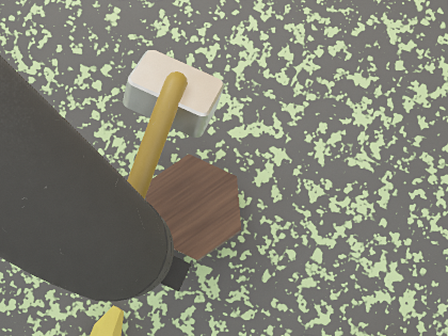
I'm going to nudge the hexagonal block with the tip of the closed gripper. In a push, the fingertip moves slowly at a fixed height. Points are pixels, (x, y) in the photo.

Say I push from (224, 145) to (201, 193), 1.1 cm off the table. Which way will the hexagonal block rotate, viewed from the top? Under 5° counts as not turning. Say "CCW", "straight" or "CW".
straight

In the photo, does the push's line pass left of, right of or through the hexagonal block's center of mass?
Through it
